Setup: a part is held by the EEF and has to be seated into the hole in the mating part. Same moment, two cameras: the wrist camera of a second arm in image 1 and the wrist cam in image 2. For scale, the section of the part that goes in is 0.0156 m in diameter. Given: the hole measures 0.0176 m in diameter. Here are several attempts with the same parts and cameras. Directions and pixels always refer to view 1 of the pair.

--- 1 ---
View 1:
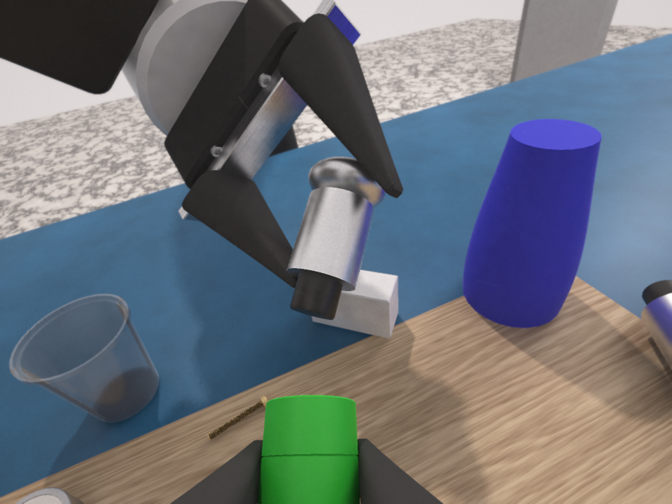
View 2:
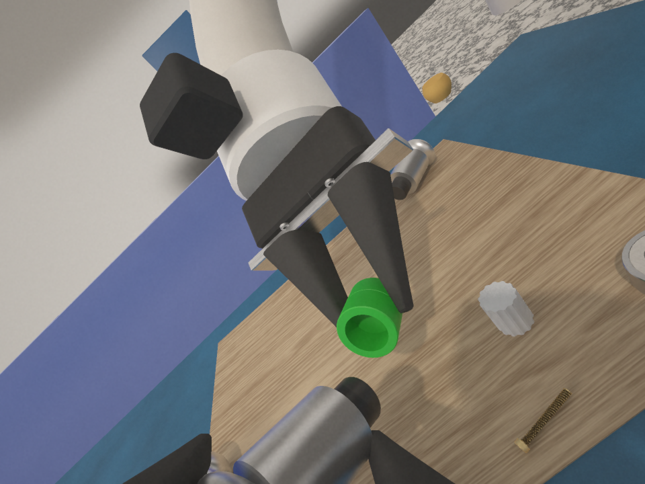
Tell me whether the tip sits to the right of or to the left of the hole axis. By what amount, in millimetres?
0.5 mm left

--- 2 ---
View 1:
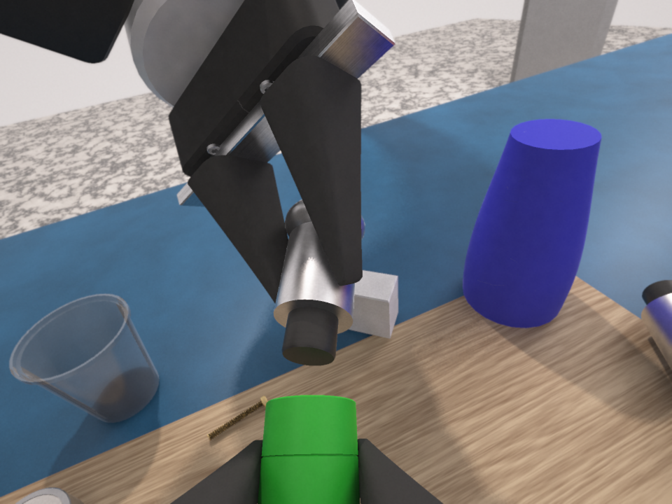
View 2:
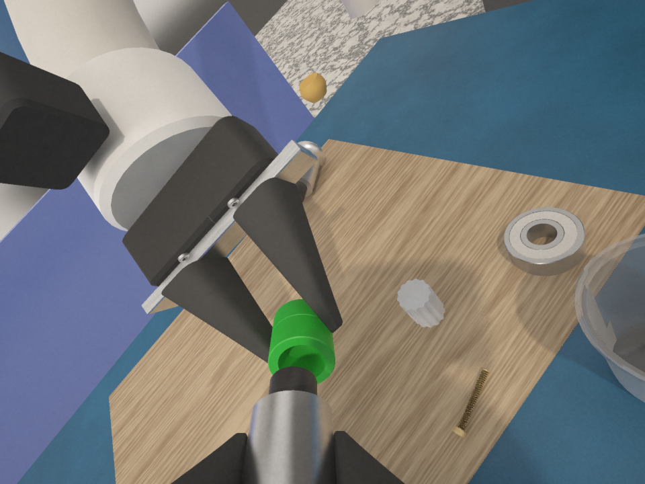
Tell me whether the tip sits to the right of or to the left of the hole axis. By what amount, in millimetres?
1.2 mm left

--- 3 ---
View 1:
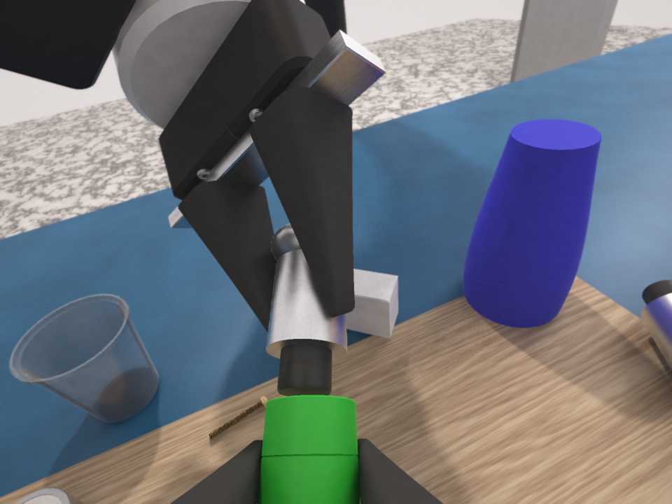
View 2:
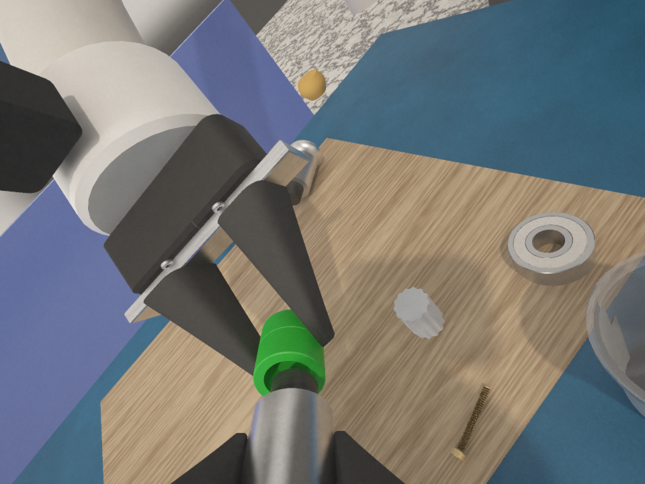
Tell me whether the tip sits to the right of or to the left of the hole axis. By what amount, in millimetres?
2.1 mm left
